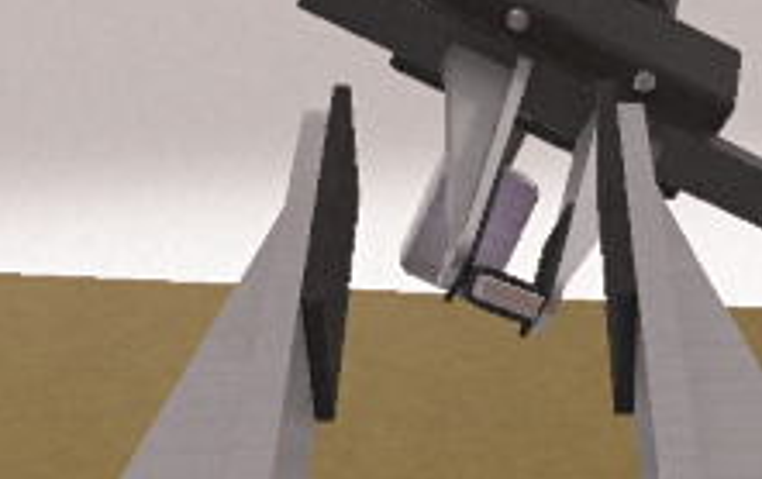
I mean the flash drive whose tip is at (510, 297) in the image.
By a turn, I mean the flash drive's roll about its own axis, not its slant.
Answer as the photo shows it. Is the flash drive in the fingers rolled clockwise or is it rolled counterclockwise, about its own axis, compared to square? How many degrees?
Counterclockwise, 4 degrees
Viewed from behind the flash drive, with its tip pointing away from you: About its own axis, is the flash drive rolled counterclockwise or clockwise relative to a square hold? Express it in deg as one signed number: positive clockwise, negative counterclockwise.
4
